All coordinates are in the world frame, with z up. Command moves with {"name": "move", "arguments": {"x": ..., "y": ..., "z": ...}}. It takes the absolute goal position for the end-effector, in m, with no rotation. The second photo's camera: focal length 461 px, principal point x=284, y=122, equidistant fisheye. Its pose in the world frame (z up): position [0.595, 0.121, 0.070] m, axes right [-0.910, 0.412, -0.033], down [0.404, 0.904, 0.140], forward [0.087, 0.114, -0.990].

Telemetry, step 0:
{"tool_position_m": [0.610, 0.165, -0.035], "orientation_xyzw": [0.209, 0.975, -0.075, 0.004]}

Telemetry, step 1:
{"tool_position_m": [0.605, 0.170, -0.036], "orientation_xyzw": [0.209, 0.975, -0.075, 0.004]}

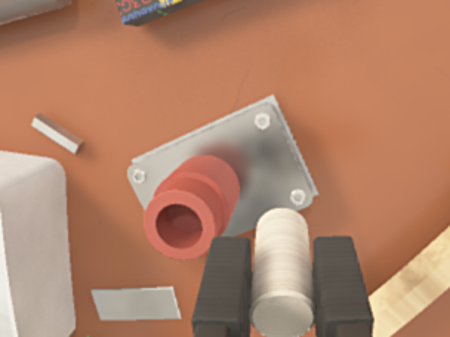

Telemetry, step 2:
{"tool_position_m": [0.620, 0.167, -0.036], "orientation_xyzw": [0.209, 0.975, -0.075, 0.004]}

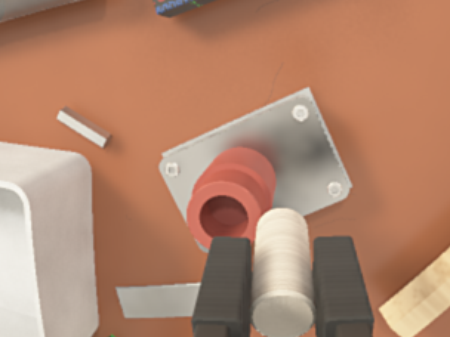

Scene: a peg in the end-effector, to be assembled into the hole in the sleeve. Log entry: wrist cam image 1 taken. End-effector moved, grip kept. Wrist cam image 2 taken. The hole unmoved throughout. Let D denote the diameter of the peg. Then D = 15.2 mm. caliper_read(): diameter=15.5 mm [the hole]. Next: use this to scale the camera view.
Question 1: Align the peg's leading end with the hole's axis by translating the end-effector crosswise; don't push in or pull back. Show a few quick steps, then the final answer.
Now at [0.620, 0.167, -0.036]
Move by [0.016, -0.009, 0.000]
x: 0.620 + 0.016 = 0.636
y: 0.167 - 0.009 = 0.158
z: -0.036 + 0.000 = -0.036
Final answer: {"name": "move", "arguments": {"x": 0.636, "y": 0.158, "z": -0.036}}
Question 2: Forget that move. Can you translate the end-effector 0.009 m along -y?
{"name": "move", "arguments": {"x": 0.620, "y": 0.158, "z": -0.036}}
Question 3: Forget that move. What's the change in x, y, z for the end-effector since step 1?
[0.015, -0.003, 0.000]
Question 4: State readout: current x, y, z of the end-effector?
[0.620, 0.167, -0.036]
